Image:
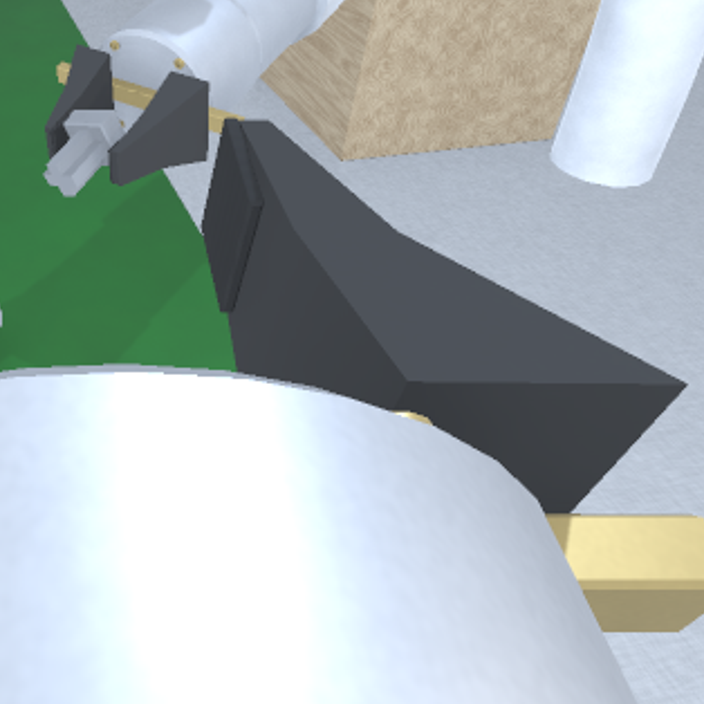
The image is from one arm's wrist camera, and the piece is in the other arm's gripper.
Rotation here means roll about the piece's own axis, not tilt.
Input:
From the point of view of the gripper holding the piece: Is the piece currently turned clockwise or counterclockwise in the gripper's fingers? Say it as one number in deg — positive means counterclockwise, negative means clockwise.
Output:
-20
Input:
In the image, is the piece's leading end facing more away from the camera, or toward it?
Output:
toward
